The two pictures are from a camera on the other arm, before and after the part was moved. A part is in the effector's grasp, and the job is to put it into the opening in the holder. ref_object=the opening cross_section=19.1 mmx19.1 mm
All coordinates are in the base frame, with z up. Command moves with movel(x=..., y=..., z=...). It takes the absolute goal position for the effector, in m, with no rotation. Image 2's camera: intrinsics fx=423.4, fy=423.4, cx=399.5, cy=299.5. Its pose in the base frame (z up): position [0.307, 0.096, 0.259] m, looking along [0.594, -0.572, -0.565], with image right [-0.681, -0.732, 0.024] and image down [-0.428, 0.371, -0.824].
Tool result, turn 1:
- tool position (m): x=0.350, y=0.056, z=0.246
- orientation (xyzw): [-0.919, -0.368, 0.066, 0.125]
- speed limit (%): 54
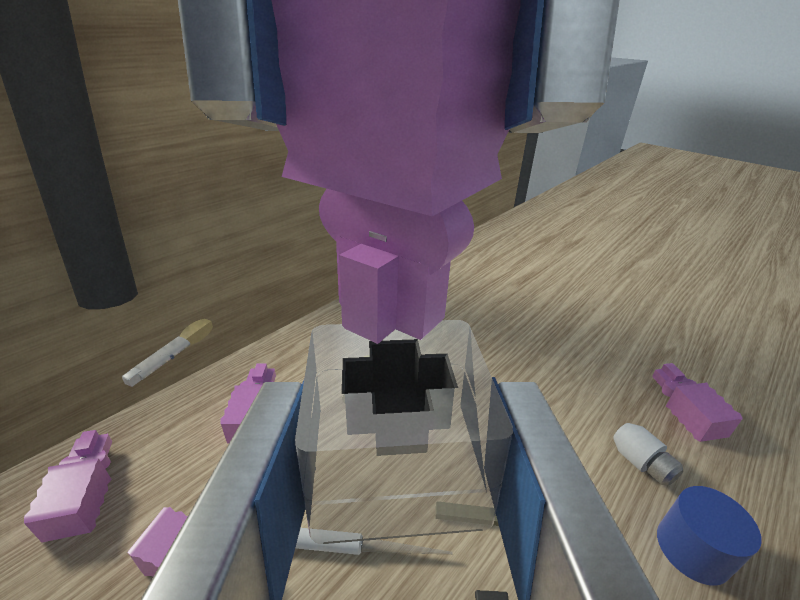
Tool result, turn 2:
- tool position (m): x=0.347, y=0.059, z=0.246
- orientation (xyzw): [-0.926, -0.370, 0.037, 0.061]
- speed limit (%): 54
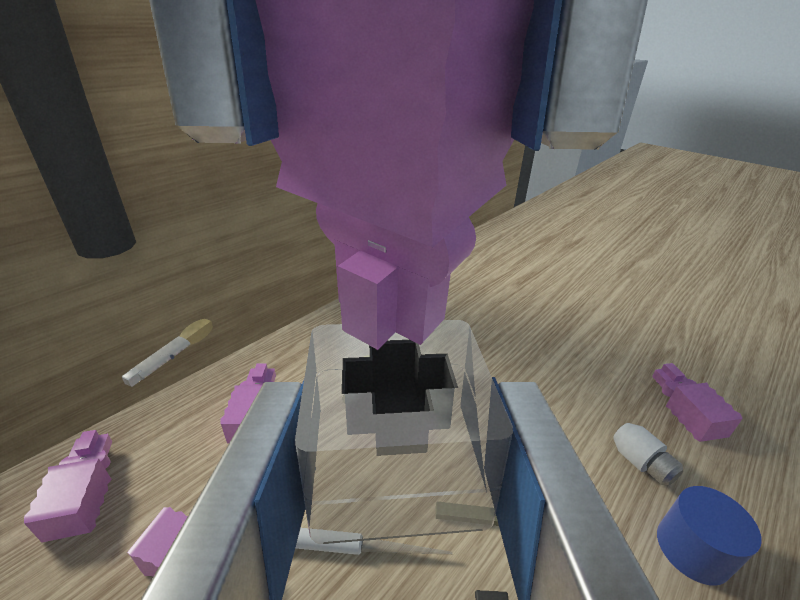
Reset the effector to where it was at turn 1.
movel(x=0.350, y=0.056, z=0.246)

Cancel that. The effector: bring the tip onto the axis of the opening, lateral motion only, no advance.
movel(x=0.344, y=0.060, z=0.246)

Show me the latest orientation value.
[-0.926, -0.370, 0.037, 0.061]
